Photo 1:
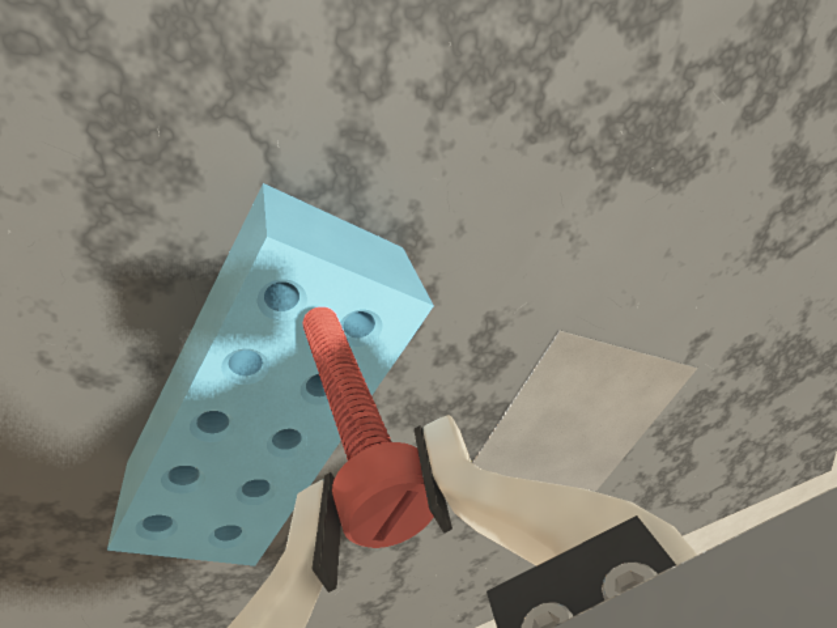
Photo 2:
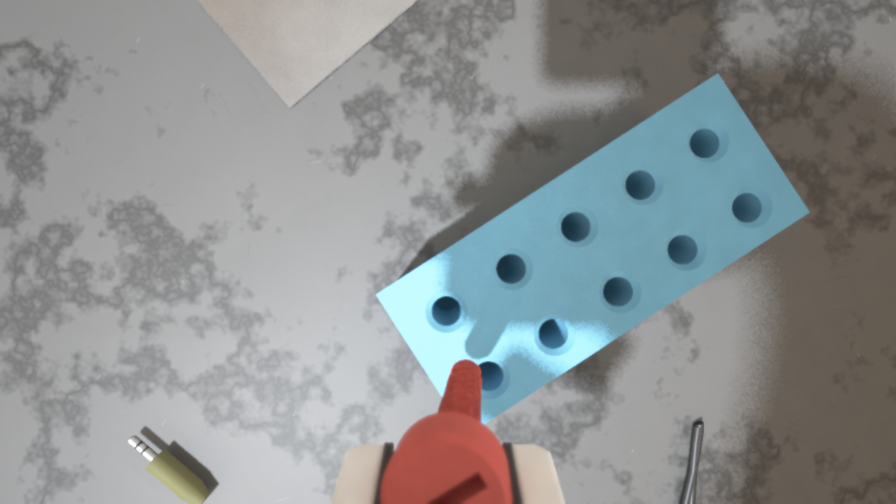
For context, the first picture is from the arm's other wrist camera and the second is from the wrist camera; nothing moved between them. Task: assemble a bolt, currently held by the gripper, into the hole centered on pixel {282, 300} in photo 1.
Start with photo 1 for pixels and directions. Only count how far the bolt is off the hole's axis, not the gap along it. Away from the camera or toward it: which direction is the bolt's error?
Away from the camera.
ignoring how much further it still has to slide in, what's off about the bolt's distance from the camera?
it's too far
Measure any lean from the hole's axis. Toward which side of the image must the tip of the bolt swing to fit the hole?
Right
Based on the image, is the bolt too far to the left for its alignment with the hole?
No
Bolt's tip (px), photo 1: [319, 320]
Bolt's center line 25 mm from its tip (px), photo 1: [340, 375]
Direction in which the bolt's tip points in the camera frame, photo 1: [-0.33, -0.51, 0.79]
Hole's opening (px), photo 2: [489, 377]
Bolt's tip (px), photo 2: [466, 374]
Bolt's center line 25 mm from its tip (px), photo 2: [461, 402]
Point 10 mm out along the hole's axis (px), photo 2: [492, 387]
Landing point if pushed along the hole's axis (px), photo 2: [464, 363]
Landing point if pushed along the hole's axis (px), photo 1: [315, 298]
